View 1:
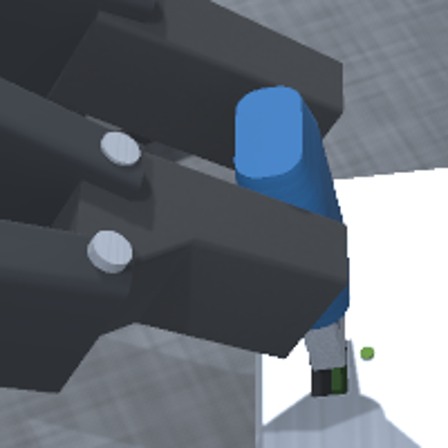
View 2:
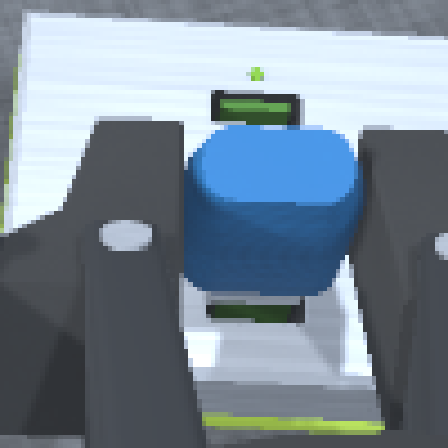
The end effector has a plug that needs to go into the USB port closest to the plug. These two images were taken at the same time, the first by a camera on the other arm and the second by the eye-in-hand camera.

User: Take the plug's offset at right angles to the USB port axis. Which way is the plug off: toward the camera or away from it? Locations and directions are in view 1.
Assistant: Away from the camera, 0.9 mm.
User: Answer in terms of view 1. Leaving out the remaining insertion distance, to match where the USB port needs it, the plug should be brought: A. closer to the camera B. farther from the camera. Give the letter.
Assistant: A
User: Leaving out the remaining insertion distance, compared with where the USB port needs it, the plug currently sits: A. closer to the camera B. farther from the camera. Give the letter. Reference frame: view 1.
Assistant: B
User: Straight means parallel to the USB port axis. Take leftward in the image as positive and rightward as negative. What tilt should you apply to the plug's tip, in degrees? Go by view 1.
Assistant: 2°
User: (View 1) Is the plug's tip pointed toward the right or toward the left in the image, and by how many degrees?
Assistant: Toward the right, 2°
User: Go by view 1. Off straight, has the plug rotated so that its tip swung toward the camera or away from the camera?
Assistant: Toward the camera
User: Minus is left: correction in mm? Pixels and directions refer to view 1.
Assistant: -0.8 mm
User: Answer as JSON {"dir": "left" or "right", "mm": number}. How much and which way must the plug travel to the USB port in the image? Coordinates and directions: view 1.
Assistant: {"dir": "left", "mm": 0.8}
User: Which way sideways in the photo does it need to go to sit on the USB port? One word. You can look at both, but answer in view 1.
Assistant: left
